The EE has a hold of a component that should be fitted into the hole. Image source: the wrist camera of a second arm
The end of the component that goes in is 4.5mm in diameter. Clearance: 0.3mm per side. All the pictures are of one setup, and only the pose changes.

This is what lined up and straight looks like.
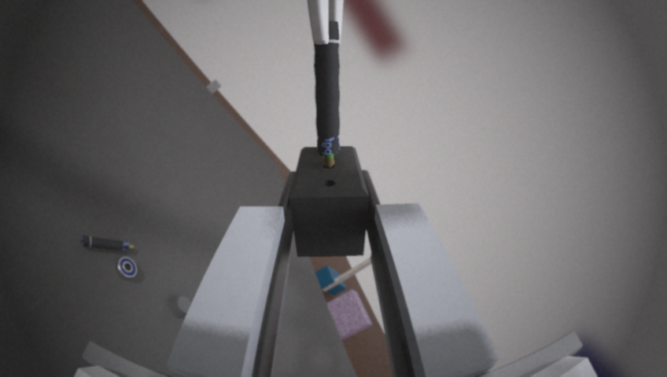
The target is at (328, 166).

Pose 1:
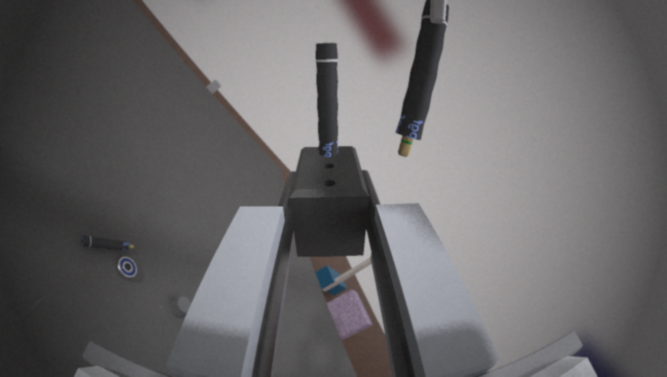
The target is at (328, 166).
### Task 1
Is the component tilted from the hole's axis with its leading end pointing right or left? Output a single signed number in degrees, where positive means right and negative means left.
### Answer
-11

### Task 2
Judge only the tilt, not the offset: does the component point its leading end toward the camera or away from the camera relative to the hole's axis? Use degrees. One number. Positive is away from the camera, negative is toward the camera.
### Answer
-10
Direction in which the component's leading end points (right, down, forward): [-0.20, 0.92, 0.35]
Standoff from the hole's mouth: 11.9 mm

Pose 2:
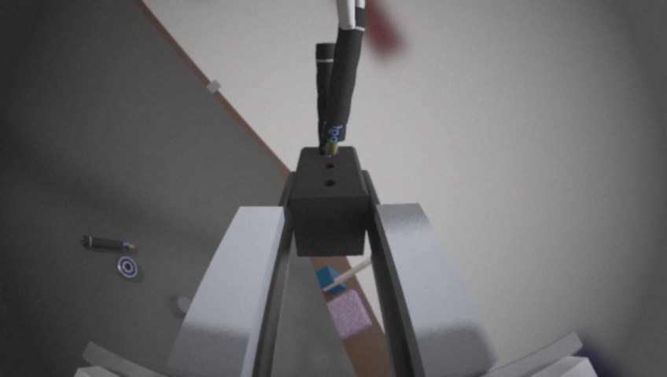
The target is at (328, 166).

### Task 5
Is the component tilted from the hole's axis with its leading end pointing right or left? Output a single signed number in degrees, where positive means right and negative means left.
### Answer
-9

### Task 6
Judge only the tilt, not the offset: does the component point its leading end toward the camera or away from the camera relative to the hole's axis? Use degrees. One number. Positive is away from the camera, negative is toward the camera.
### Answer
+3
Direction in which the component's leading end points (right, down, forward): [-0.14, 0.83, 0.54]
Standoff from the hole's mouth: 6.3 mm

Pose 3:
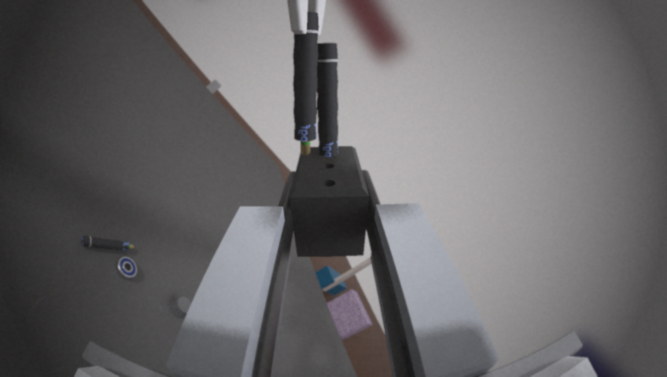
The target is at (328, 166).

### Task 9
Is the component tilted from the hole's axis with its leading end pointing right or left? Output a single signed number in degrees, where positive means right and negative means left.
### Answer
-3

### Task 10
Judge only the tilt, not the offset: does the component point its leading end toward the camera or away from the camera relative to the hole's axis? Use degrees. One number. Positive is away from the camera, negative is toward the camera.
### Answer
+1
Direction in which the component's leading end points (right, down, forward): [-0.03, 0.86, 0.50]
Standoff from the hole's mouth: 4.8 mm

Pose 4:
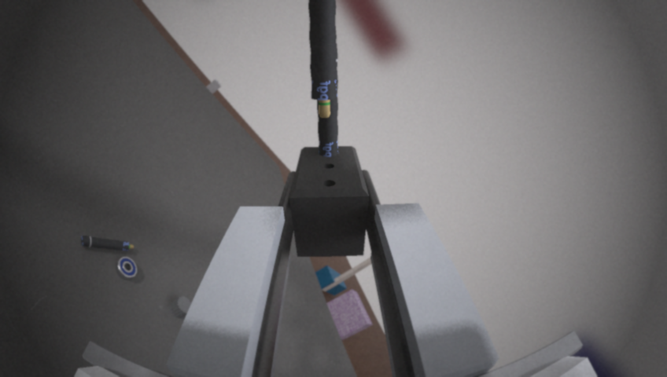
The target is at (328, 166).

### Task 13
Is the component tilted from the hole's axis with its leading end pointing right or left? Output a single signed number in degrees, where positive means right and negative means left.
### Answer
0

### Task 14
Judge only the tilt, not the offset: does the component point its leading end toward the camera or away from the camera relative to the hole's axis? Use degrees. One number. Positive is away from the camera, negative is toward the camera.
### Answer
+1
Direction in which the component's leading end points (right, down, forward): [0.01, 0.86, 0.50]
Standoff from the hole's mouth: 23.8 mm

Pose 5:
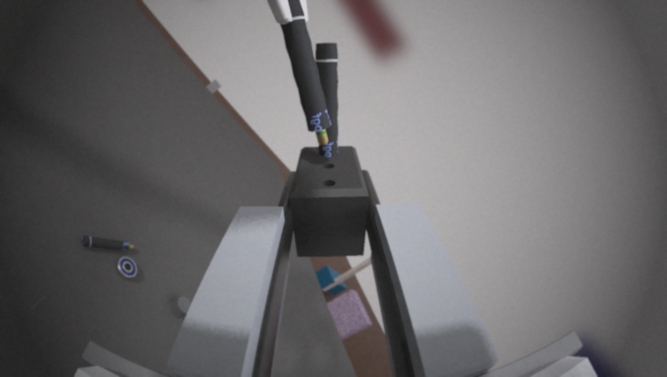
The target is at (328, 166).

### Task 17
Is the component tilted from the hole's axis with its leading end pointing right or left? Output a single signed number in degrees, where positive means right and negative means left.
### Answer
+12

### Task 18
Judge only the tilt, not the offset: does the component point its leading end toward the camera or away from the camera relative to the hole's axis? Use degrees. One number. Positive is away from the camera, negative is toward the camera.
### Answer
+1
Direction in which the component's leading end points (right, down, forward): [0.22, 0.84, 0.50]
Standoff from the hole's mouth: 10.5 mm

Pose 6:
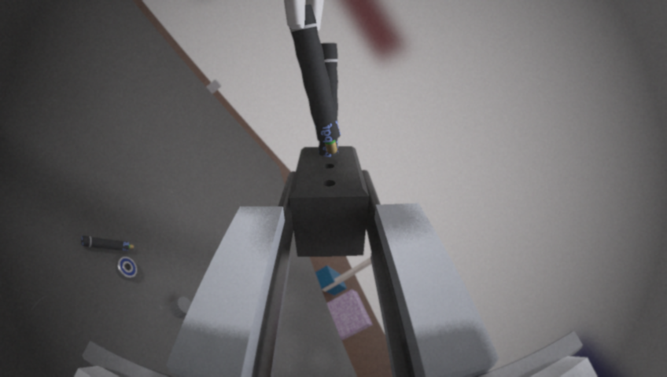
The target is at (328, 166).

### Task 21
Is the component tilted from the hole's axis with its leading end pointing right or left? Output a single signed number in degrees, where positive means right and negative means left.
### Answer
+11

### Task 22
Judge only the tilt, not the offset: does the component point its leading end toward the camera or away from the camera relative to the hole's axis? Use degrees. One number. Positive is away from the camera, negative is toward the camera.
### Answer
+6
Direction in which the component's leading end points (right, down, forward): [0.20, 0.79, 0.58]
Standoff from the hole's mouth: 6.8 mm
